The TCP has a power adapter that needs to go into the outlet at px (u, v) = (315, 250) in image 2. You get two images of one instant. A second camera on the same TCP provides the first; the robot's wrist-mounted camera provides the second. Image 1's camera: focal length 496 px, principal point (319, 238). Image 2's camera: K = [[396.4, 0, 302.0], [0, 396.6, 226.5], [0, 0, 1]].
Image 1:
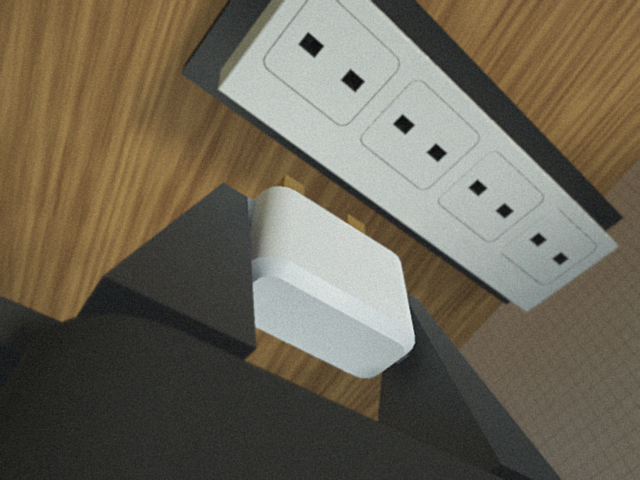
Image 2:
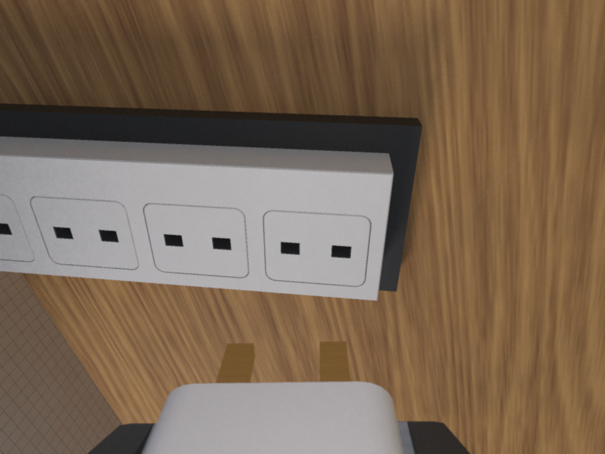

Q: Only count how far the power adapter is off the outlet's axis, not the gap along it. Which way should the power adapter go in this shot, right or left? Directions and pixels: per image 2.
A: It should go right.
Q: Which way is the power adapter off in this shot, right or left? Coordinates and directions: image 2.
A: It's off to the left.
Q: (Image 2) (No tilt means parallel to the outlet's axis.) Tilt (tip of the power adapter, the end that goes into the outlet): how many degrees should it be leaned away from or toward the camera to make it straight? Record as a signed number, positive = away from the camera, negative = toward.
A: -5°
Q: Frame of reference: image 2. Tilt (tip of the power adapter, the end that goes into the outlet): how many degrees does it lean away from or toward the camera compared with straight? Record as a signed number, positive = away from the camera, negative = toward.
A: 5°
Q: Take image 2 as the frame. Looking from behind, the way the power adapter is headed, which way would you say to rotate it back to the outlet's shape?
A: Clockwise.
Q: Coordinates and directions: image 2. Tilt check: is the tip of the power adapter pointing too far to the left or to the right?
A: left
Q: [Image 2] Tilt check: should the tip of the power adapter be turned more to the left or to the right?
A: right
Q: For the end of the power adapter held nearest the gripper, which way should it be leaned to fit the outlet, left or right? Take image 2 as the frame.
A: left
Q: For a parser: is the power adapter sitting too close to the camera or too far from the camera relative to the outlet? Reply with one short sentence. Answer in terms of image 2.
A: It is too close to the camera.
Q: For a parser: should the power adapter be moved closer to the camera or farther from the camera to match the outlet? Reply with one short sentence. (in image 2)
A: It should be moved farther from the camera.
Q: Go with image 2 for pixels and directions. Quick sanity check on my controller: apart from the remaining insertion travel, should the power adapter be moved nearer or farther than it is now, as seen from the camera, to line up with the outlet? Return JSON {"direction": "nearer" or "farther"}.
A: {"direction": "farther"}
